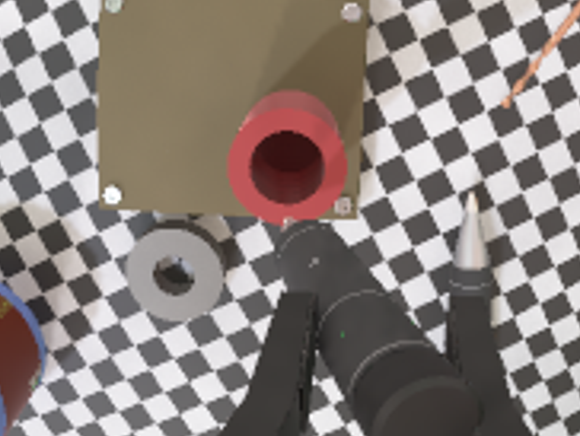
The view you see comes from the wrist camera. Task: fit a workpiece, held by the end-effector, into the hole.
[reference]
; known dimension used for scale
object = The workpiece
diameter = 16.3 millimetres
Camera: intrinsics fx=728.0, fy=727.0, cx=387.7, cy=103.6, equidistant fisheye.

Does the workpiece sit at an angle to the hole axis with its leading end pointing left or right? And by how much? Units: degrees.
Left, 11 degrees
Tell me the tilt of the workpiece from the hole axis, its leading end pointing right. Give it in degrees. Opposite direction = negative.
-11
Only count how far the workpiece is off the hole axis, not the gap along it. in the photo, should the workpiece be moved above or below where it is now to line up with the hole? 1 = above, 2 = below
1
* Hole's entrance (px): (287, 168)
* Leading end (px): (287, 220)
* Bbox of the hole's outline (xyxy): [249, 130, 324, 204]
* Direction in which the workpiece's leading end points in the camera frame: [-0.31, -0.13, 0.94]
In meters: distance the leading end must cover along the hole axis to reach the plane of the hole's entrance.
Can't tell exactly from nearly end-on: roughly 0.0000 to 0.0140 m. A look from the side would settle it.
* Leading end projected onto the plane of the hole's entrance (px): (287, 209)
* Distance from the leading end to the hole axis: 0.0117 m
